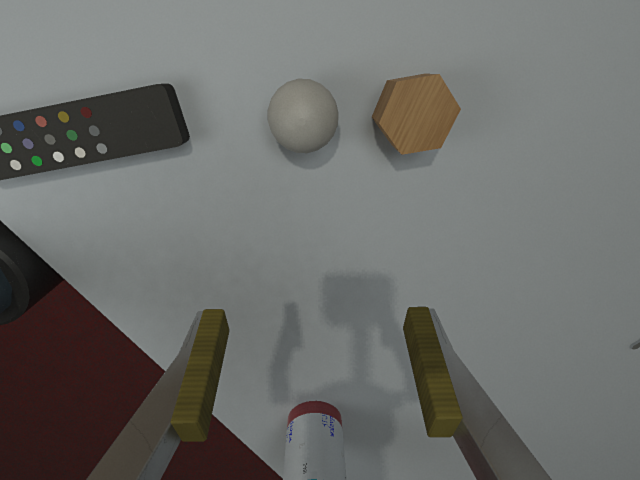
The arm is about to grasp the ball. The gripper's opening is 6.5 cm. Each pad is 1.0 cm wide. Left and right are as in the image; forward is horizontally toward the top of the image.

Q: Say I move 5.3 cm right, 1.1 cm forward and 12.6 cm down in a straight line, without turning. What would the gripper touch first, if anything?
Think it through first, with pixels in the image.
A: Path of the gripper's tip: (316, 318) to (394, 187)
Height above the table: 16.4 cm to 3.8 cm
Nothing is in the way.
Answer: Nothing
